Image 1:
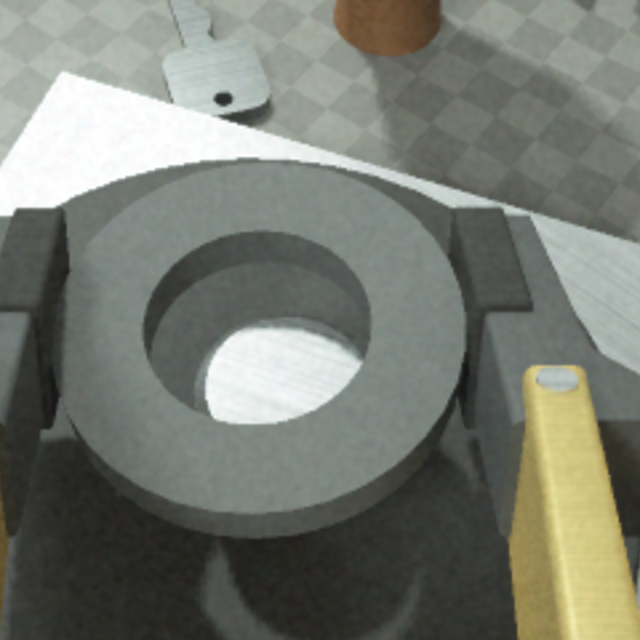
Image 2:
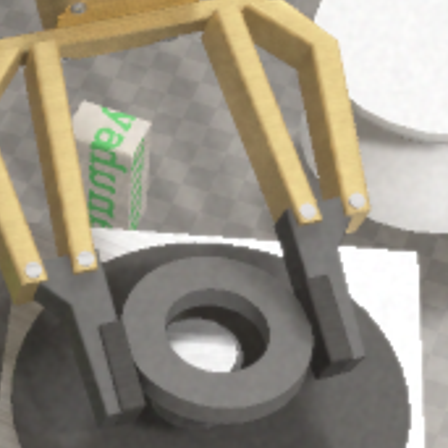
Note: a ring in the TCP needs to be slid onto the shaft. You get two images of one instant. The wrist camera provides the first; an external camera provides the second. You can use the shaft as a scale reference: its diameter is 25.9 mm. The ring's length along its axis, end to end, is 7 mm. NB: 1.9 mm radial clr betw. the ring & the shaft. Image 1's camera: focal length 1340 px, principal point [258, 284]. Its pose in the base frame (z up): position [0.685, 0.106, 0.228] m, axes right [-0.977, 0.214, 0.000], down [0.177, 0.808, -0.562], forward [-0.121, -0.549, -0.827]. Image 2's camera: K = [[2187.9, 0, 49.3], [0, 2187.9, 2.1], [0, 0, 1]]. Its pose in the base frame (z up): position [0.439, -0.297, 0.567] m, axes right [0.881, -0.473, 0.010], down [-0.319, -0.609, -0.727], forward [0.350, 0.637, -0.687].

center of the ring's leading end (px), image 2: [213, 346]
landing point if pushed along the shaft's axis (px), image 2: [213, 355]
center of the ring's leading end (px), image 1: [260, 352]
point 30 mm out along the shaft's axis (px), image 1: [293, 258]
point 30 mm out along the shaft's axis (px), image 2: [203, 283]
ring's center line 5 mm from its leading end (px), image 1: [258, 332]
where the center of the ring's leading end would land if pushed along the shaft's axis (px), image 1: [260, 368]
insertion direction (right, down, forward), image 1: [0.00, 0.56, 0.83]
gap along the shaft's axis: 4.2 mm
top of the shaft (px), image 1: [288, 386]
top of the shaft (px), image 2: [197, 350]

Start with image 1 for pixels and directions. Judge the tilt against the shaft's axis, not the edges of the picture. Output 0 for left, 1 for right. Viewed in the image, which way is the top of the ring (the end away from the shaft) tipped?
0

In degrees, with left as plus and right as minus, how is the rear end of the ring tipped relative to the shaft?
+3.9°

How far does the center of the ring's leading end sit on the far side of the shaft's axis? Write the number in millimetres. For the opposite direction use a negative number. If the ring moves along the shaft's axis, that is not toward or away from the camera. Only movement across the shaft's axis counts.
+2.7

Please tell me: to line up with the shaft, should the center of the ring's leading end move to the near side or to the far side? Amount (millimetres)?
near side, 2.7 mm
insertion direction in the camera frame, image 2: [-0.01, 0.73, 0.69]

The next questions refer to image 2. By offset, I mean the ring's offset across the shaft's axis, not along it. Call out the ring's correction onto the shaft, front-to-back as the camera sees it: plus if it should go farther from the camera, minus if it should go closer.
+1.1 mm

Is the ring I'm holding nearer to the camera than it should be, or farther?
It's nearer than it should be.

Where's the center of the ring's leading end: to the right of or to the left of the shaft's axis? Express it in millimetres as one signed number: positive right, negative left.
+4.6
